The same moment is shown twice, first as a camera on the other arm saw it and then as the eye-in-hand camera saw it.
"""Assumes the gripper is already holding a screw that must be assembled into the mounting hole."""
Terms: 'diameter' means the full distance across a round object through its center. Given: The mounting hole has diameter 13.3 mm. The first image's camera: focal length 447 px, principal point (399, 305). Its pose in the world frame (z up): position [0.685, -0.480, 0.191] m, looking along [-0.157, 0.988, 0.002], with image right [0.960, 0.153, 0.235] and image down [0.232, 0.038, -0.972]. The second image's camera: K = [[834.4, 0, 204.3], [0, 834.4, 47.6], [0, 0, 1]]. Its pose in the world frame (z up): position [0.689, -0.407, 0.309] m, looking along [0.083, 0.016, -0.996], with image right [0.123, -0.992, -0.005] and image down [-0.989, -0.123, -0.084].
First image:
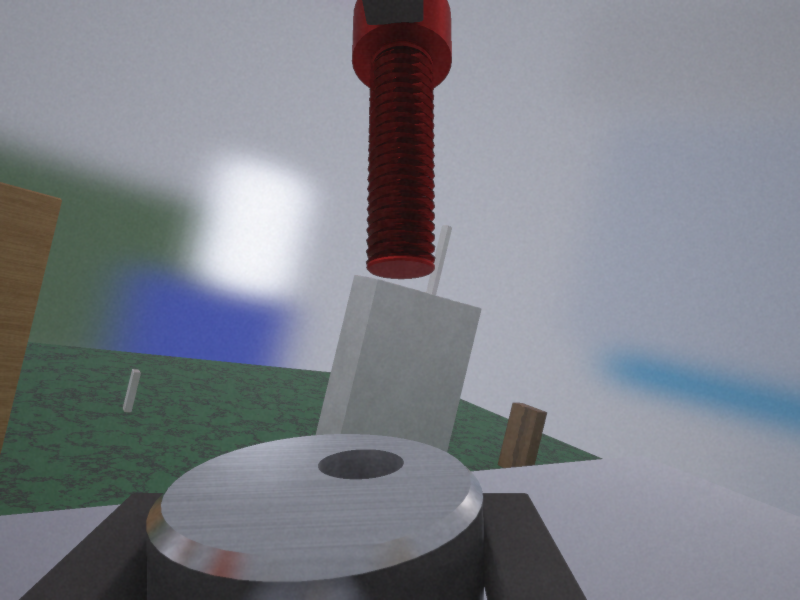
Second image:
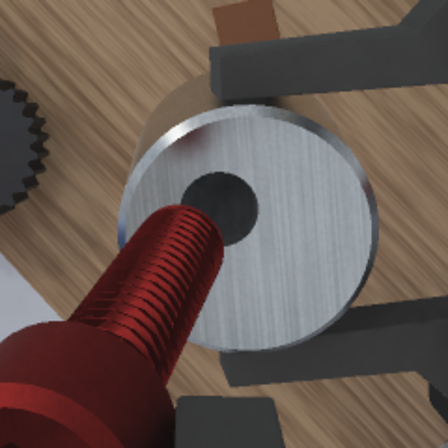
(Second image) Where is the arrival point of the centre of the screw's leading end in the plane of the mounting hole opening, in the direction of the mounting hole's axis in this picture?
(186, 173)
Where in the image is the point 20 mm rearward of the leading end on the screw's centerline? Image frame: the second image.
(139, 315)
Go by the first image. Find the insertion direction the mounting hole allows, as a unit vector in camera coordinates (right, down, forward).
[0.01, 1.00, 0.00]
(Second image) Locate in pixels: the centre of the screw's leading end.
(181, 245)
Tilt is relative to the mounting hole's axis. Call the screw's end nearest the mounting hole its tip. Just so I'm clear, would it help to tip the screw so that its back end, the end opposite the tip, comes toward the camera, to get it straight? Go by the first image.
Yes
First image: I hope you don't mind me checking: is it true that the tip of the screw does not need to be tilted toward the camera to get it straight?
Yes
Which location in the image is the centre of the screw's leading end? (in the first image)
(400, 270)
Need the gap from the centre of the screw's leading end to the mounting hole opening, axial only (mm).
30.2
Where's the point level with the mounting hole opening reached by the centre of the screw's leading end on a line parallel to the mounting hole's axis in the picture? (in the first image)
(402, 451)
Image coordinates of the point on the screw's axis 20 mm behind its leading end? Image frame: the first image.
(401, 161)
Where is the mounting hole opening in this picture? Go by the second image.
(219, 209)
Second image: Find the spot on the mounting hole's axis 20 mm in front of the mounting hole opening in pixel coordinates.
(221, 258)
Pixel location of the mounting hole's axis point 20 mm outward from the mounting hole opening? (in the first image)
(359, 334)
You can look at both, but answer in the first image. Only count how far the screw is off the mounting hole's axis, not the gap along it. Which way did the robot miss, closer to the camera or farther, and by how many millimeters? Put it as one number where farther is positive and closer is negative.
+5.0 mm
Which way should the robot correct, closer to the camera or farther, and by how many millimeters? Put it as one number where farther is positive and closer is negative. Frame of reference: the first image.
-5.0 mm
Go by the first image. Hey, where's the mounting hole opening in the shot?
(361, 462)
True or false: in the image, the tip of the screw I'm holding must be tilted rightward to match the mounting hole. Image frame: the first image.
True
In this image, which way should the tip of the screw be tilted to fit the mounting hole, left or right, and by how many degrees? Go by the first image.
Right, 2 degrees
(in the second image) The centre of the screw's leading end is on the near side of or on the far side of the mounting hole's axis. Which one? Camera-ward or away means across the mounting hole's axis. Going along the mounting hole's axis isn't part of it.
Near side
